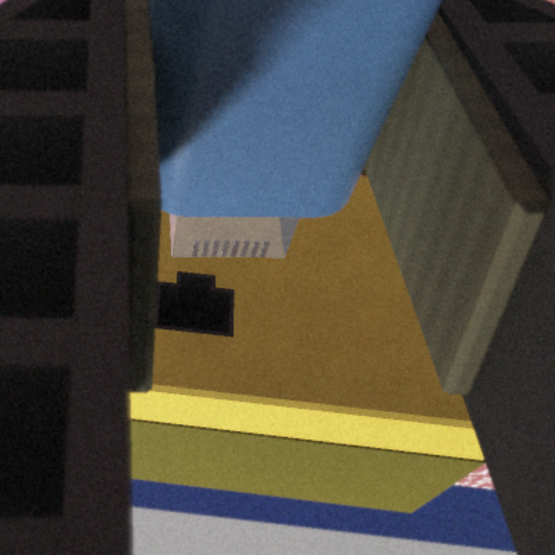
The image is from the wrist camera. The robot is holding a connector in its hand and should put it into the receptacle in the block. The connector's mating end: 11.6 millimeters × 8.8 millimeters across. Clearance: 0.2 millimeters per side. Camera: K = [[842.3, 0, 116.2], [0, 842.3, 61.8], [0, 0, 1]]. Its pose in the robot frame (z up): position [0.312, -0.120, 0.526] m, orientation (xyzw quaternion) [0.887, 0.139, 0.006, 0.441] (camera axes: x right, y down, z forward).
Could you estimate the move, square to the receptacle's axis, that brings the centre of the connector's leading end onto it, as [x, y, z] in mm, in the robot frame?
[0.5, 0.1, -14.3]

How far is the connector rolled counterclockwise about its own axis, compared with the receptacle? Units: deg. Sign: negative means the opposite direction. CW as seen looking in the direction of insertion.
6

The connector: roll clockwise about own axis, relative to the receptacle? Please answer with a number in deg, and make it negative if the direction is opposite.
-6

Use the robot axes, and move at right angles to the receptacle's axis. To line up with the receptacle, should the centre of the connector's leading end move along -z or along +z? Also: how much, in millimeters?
-z, 14.3 mm

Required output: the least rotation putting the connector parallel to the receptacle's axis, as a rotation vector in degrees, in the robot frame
[0, 0, 0]

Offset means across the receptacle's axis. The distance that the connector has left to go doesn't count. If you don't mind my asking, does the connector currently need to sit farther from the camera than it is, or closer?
farther

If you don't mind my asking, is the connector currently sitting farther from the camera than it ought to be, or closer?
closer

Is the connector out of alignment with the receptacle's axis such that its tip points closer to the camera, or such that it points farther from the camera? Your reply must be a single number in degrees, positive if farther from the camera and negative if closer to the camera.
0

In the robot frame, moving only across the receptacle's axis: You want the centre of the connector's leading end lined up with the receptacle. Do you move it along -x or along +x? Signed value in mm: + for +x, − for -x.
0.5

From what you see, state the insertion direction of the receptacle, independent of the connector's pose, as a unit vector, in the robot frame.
[0.25, -0.97, 0.00]
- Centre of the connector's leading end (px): (225, 229)
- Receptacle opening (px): (194, 308)
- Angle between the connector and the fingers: 73°
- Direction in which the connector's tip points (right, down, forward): [-0.01, 0.61, 0.79]
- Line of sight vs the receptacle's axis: 22°
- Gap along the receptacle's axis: 57.5 mm
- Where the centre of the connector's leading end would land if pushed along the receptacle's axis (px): (186, 394)
